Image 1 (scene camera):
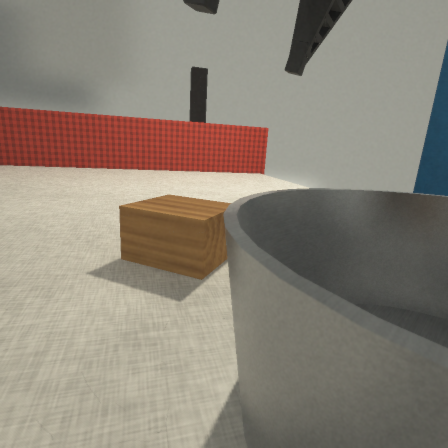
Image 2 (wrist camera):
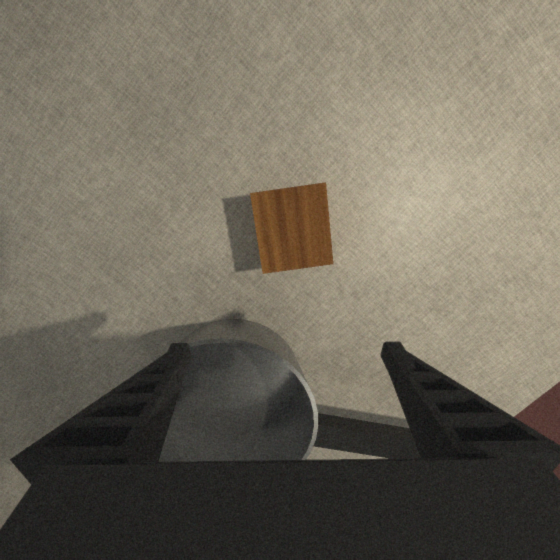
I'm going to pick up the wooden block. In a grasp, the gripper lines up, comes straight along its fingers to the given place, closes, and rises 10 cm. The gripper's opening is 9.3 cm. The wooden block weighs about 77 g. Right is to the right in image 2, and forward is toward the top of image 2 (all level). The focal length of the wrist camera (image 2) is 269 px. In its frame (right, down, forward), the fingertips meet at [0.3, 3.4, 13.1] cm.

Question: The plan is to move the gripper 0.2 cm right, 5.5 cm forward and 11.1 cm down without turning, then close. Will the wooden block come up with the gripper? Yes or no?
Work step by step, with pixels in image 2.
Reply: Open fingertips: [228, 225] and [339, 225]
Their height above the table: 1.4 cm
Way in: clear.
The fingers overlap it by 2.5 cm from their tips.
Width at the pads: 5.7 cm
Once gripped, the pads press on it about 5° from head-on.
Weight: about 77 g
Center of mass: [291, 228]
The pads can hold that.
Answer: Yes
